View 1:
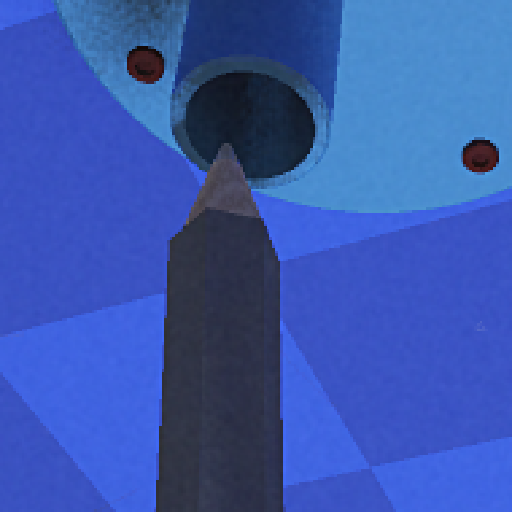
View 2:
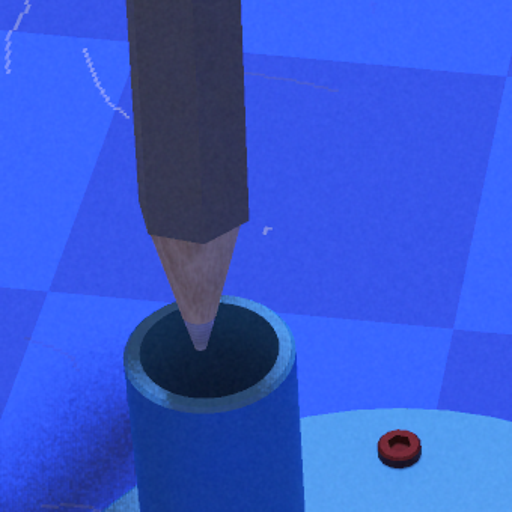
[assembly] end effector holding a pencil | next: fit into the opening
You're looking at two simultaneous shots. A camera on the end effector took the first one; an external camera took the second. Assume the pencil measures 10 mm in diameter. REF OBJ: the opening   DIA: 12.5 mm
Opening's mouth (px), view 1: x=250, y=127
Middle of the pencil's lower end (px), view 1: x=226, y=147
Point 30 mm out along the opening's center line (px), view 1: x=217, y=354
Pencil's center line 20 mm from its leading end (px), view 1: x=224, y=289
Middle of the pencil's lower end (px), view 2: x=200, y=347
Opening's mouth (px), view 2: x=209, y=349
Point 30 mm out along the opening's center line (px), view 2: x=188, y=91
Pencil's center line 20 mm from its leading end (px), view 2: x=191, y=163
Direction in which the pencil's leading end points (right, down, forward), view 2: [-0.06, 0.81, 0.58]
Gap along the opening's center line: 2.3 mm
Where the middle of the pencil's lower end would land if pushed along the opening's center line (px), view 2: x=202, y=365
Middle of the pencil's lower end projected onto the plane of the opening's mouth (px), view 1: x=228, y=131
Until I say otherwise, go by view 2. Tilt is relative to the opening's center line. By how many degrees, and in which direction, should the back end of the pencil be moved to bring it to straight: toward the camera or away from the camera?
5.4°, toward the camera
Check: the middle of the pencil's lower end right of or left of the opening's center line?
Left
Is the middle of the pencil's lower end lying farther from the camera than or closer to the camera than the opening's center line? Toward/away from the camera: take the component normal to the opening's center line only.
Closer
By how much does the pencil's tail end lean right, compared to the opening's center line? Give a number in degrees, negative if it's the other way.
1.5
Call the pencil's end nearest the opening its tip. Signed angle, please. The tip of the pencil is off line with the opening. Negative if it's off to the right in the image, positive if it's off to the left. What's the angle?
1.5°
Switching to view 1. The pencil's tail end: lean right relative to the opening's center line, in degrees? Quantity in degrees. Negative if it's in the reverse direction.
4.8
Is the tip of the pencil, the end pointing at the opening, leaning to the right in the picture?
No
